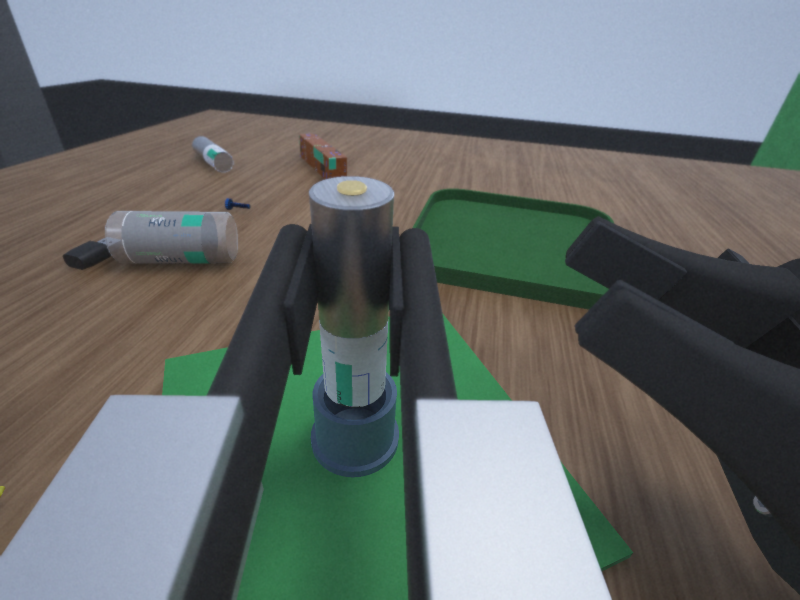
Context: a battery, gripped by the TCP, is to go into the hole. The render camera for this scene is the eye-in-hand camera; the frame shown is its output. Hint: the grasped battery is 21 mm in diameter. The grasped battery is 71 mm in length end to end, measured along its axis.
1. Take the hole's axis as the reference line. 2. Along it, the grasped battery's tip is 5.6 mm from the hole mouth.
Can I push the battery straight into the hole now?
Not yet. Swing the battery's upper end 2° to the far side, pivoting on its tip. Shift the battery 2.0 mm to the far side. Then push it straight in.
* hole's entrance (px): (355, 391)
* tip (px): (355, 383)
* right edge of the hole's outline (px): (386, 390)
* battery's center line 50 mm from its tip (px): (353, 259)
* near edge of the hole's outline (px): (355, 415)
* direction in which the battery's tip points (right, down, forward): [-0.05, 0.81, 0.59]
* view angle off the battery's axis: 42°
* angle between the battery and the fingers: 90°
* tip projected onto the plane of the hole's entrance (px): (355, 395)
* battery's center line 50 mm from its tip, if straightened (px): (354, 256)
